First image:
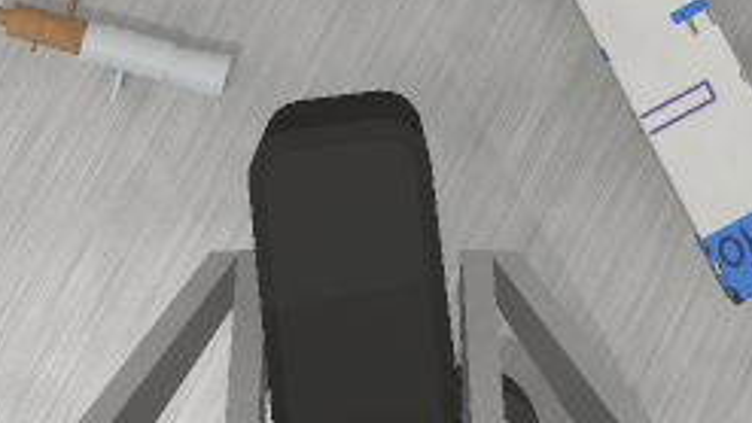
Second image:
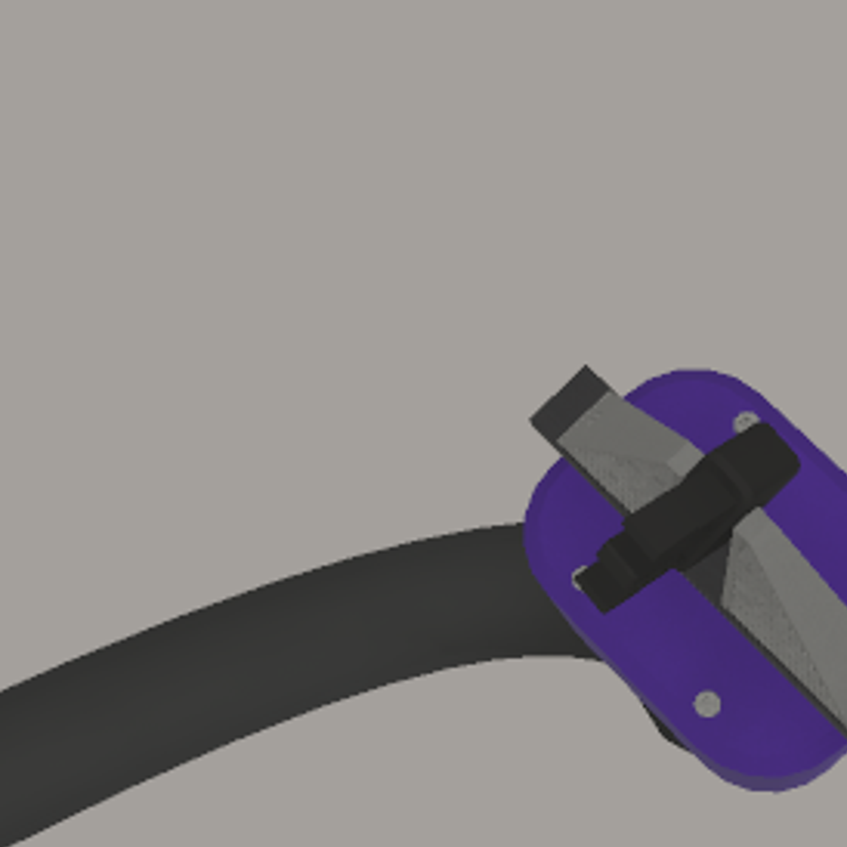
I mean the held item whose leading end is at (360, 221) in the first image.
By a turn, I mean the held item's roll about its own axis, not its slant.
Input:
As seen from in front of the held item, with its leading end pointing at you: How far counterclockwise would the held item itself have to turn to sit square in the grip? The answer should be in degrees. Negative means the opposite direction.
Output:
+7
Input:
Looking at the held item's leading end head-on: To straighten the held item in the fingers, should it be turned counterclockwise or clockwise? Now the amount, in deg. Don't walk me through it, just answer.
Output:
7° counterclockwise
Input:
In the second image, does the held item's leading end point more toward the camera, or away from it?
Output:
Toward
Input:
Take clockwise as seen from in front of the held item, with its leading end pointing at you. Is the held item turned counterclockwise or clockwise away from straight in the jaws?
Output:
Clockwise
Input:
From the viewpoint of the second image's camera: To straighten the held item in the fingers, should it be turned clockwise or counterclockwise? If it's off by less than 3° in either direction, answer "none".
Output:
Counterclockwise
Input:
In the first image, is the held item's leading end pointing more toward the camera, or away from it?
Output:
Away
